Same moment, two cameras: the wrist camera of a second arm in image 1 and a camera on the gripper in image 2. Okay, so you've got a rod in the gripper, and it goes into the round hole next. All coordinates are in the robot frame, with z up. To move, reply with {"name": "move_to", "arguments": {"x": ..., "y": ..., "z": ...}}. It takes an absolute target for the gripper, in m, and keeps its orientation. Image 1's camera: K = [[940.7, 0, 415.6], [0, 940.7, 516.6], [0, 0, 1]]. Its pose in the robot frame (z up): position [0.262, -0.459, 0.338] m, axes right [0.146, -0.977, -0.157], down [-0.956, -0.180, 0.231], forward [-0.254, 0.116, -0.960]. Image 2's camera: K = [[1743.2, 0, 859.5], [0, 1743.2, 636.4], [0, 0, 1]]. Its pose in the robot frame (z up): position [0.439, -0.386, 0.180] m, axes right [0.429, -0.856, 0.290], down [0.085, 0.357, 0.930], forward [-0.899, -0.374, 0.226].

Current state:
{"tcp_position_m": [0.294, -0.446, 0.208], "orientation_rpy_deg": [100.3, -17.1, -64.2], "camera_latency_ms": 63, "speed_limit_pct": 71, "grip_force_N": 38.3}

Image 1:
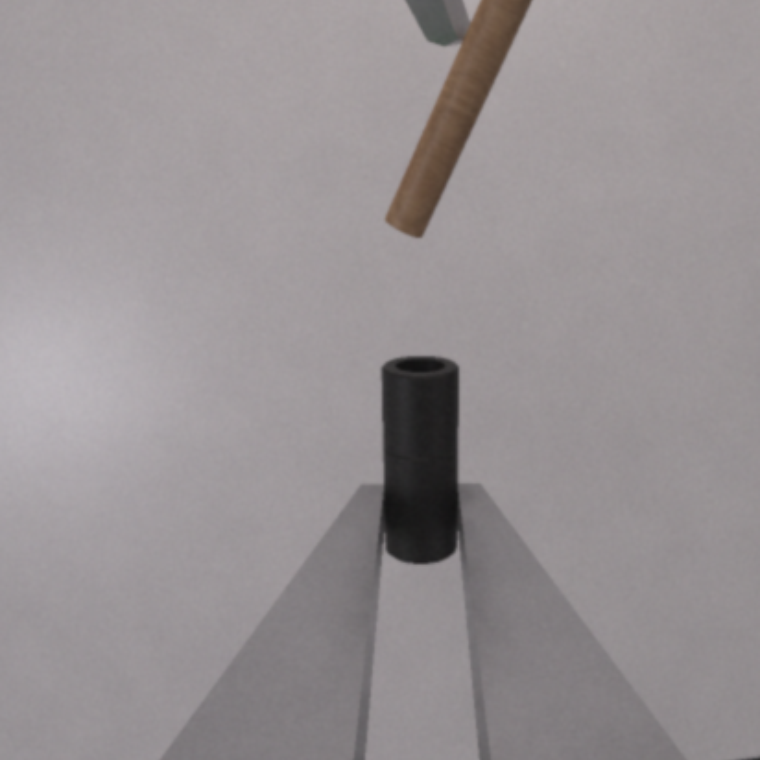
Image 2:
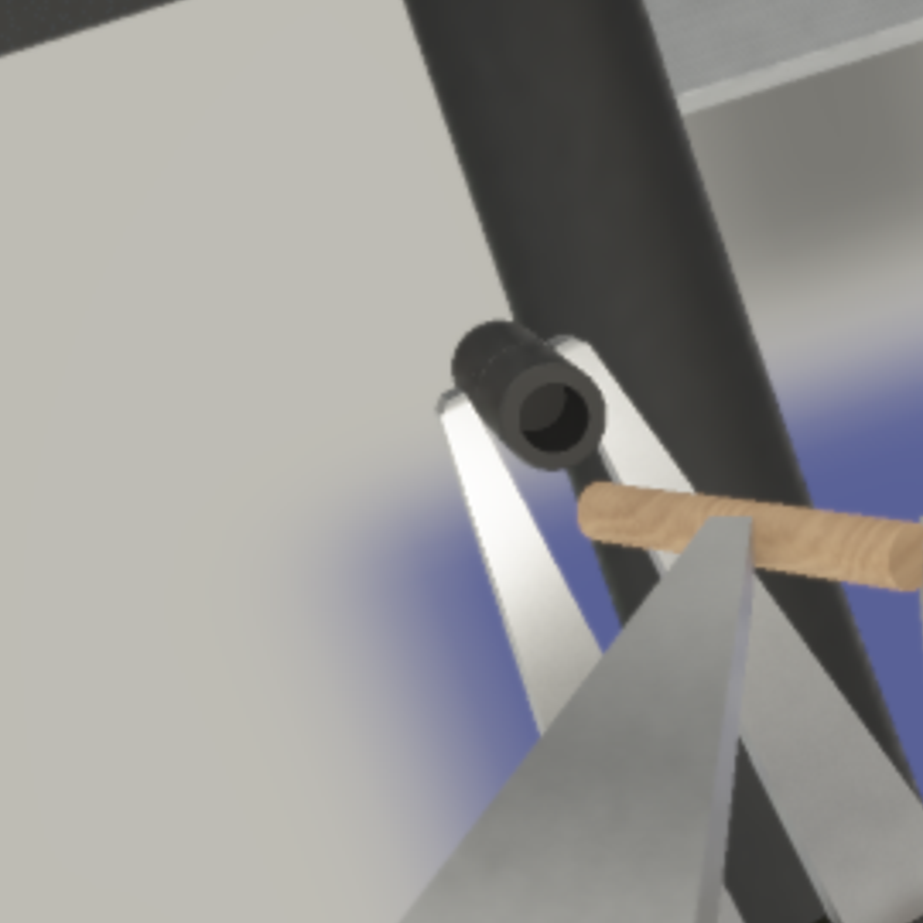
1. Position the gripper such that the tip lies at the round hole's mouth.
{"name": "move_to", "arguments": {"x": 0.274, "y": -0.450, "z": 0.199}}
